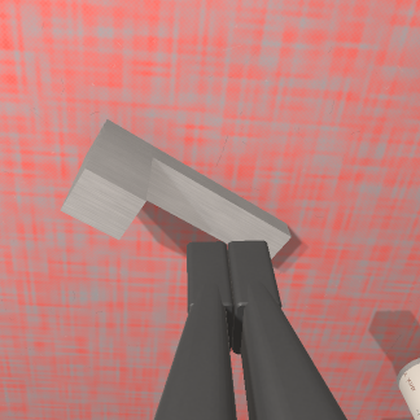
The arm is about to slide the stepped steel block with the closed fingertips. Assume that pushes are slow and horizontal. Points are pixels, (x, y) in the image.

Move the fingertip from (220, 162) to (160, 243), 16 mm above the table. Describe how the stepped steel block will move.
It slides, and turns clockwise by about 55° (seen from above).
